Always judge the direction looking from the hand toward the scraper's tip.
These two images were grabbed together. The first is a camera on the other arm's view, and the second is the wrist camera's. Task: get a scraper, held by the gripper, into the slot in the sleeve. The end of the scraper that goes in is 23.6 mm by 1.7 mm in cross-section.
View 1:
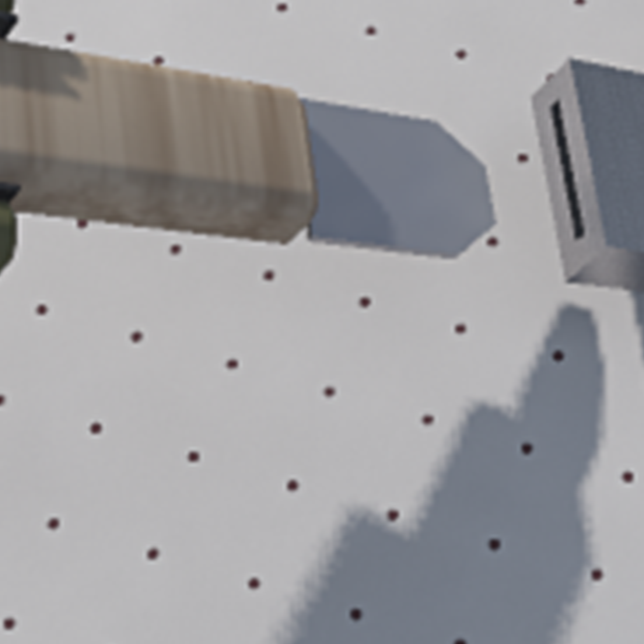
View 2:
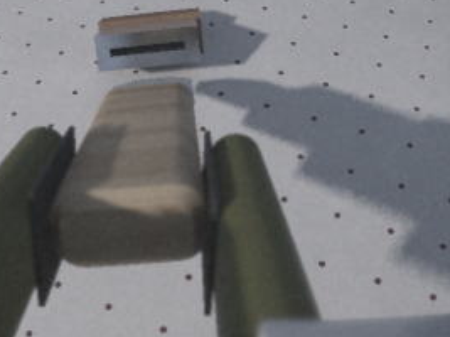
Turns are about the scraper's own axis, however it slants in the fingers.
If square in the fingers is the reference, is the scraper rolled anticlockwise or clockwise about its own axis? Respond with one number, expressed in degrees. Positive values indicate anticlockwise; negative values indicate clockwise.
8
